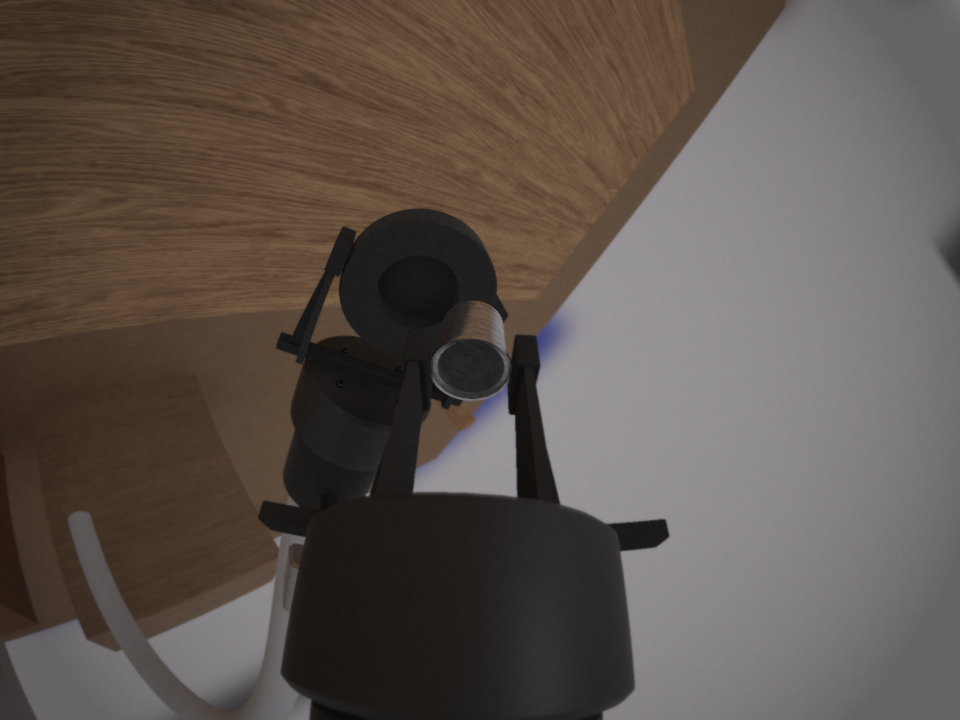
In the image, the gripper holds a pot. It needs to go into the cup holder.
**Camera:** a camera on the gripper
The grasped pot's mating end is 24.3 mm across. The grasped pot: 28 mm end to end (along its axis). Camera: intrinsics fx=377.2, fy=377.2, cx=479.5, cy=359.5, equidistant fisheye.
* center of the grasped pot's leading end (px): (472, 326)
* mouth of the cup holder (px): (418, 293)
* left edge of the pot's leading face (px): (443, 328)
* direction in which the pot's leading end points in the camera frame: [0.01, -0.64, 0.77]
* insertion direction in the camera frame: [-0.17, -0.64, 0.75]
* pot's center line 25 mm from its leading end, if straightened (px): (483, 367)
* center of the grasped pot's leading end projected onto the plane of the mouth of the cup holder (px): (464, 294)
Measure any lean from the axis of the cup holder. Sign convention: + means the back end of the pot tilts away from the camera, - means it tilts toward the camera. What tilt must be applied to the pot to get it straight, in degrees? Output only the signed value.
+1.7
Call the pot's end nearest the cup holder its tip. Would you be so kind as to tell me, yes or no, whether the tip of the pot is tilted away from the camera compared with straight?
Yes
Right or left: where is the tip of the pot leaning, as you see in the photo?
right
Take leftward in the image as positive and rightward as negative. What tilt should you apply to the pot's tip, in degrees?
10.2°
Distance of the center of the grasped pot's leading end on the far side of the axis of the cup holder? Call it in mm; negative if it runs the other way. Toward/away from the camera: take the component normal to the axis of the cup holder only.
4.6
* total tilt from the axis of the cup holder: 10.3 degrees
